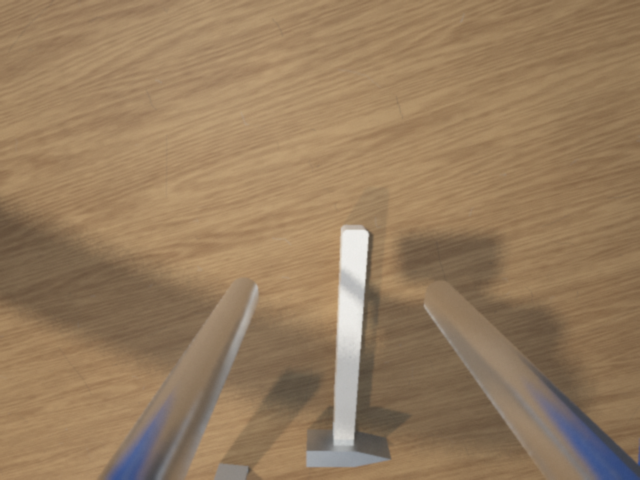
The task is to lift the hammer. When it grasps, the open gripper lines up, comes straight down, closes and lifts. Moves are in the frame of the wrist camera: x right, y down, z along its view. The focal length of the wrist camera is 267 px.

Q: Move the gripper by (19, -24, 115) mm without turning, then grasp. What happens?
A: It swings in the fingers, since they grip too far from its center of mass.
